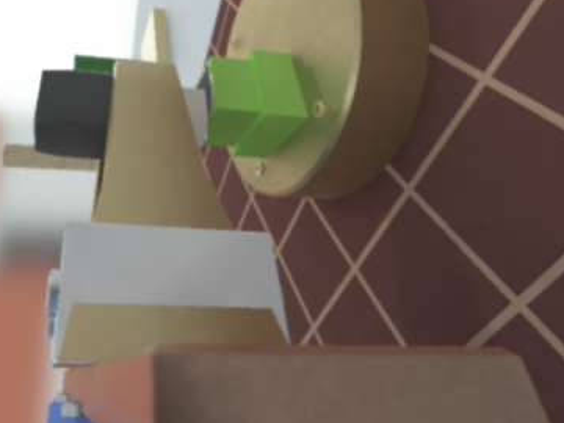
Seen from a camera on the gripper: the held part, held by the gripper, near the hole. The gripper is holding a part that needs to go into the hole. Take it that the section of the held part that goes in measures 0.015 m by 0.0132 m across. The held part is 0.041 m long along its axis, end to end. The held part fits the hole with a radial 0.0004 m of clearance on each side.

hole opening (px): [202, 101]

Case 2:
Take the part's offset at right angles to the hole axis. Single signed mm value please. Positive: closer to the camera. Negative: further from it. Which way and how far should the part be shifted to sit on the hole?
-6.3

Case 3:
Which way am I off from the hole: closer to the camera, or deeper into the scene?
Closer to the camera.

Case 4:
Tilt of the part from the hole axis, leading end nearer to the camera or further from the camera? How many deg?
0°

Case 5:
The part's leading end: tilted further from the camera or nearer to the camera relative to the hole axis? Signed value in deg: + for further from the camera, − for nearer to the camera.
0
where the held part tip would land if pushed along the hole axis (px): [207, 127]
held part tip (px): [197, 127]
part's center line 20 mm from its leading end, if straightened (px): [121, 121]
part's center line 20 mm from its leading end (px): [121, 119]

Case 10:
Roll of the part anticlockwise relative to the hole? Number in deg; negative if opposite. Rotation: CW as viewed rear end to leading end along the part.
0

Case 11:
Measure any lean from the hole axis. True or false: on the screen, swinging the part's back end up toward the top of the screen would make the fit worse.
True

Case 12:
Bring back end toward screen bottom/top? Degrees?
Toward screen bottom, 2°

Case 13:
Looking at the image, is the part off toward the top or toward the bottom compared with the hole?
It's off toward the bottom of the image.
